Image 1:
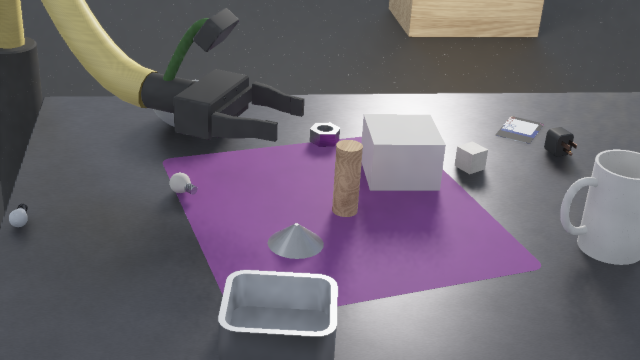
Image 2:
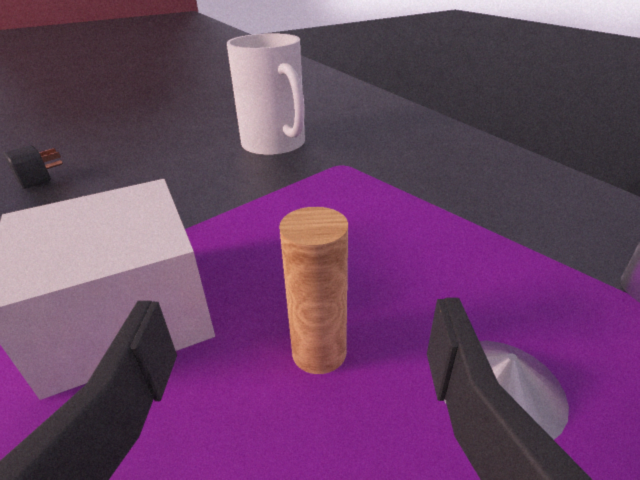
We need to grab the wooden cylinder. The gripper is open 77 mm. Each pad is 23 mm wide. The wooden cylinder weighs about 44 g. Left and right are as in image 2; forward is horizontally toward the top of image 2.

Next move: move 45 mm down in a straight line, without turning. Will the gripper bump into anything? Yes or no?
No
